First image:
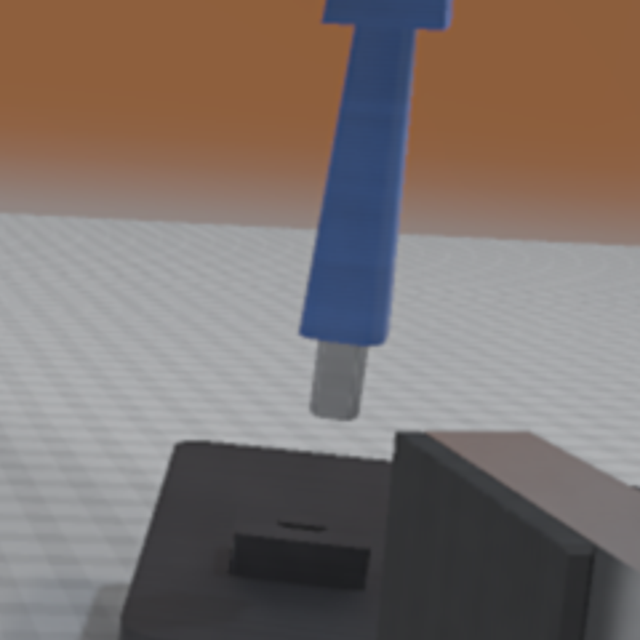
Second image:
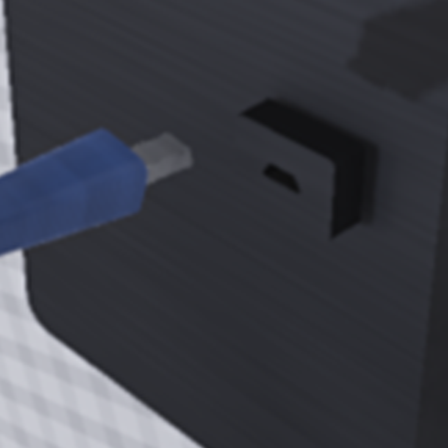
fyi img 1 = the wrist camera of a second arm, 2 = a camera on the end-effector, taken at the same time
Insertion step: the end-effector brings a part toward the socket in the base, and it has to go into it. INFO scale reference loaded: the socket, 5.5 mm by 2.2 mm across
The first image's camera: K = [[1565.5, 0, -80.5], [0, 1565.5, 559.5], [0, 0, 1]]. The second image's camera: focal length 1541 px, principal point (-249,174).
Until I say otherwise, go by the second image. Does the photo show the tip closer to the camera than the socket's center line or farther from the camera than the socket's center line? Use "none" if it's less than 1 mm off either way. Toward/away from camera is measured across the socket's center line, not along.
closer
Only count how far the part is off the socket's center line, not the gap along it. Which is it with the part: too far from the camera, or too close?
Too close to the camera, 6.7 mm.
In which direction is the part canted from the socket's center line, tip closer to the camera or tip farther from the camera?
farther
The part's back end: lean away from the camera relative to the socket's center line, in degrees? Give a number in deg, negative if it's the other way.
-6
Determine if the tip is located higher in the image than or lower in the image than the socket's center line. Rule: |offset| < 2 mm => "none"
higher
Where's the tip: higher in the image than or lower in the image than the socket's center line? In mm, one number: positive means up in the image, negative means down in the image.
8.1
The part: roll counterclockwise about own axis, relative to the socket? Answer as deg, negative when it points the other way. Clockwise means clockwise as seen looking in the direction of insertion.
-10
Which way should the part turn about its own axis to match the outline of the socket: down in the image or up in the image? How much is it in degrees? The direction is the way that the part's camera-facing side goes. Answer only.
up, 10 degrees
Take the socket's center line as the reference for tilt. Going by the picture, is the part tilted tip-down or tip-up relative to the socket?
tip-down
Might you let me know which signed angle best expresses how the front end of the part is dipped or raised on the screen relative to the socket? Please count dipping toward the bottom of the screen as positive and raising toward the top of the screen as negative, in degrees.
+5°
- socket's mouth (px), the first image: (302,527)
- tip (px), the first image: (332,417)
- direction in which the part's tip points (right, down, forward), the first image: [-0.02, 0.90, 0.43]
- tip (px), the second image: (178,147)
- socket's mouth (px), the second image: (281,177)
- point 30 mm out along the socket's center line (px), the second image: (74,292)
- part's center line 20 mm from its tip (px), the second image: (30,204)
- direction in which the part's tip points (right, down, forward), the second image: [0.85, -0.30, 0.43]
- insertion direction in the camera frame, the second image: [0.85, -0.40, 0.35]
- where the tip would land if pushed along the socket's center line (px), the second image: (277,94)
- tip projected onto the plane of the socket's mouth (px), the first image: (312,556)
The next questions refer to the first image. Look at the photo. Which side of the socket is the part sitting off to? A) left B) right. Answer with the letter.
B
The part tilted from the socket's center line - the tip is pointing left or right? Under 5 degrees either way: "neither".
neither
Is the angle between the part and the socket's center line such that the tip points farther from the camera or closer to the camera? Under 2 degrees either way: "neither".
farther
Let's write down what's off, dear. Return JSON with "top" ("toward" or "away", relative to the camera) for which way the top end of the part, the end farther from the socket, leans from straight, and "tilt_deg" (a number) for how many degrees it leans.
{"top": "toward", "tilt_deg": 8}
